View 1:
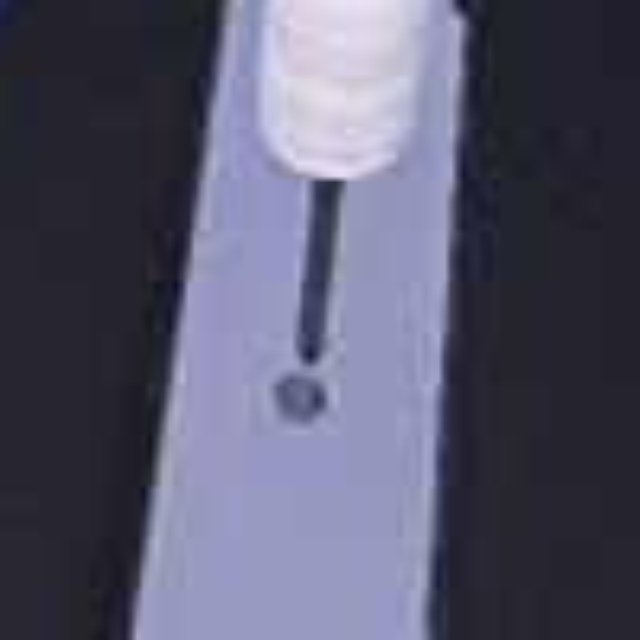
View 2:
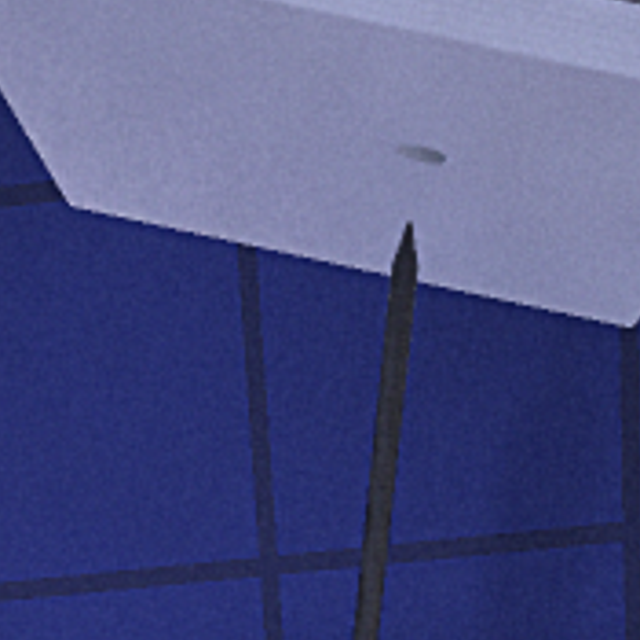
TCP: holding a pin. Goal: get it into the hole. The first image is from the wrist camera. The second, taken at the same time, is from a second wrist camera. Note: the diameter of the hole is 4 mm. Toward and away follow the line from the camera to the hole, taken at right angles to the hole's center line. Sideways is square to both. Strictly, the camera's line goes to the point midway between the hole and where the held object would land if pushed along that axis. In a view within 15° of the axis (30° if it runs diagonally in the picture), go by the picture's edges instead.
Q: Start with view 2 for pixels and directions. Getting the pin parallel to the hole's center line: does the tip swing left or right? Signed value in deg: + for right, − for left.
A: 7
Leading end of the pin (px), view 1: (308, 366)
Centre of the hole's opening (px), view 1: (300, 397)
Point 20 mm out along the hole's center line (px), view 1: (348, 284)
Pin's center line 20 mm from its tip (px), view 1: (321, 244)
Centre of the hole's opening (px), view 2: (421, 154)
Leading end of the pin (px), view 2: (409, 221)
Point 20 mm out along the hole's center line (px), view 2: (360, 428)
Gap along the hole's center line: 4.6 mm
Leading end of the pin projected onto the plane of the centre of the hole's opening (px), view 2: (424, 156)
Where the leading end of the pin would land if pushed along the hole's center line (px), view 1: (297, 391)
